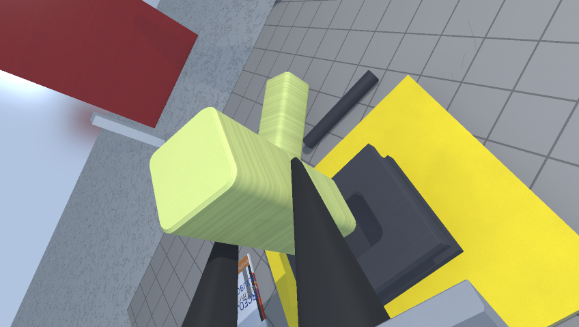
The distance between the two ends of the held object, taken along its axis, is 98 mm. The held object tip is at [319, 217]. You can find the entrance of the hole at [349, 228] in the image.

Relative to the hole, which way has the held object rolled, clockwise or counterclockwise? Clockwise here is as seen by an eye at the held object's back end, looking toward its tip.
clockwise
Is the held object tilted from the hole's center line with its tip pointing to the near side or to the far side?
far side
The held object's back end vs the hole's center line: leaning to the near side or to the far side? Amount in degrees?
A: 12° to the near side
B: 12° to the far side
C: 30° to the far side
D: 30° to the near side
A
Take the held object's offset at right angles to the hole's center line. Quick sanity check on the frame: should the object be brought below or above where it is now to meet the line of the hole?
Below
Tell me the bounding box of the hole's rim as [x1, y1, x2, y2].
[319, 189, 385, 269]
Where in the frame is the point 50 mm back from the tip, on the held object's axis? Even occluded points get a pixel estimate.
[268, 197]
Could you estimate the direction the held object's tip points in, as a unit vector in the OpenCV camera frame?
[0.53, 0.31, 0.79]
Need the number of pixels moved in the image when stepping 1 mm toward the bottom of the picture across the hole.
1.6
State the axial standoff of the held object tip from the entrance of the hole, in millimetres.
31.2 mm
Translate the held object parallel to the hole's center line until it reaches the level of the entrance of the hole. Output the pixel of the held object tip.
[351, 226]
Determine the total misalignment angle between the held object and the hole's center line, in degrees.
13°
